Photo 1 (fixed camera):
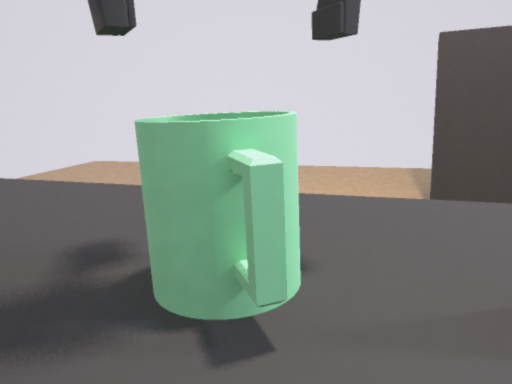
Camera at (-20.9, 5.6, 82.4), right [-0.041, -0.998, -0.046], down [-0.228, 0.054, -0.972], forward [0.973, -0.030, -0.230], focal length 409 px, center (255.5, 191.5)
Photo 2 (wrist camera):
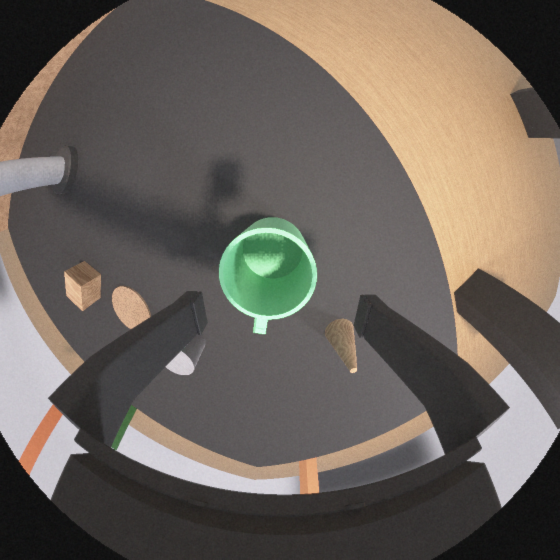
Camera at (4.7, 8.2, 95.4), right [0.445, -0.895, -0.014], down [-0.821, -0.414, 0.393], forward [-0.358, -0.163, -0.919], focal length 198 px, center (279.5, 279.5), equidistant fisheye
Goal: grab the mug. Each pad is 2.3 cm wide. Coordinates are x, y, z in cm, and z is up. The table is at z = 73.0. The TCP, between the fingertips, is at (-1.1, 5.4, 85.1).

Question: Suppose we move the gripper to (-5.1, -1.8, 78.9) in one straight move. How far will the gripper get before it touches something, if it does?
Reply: About 6.1 cm
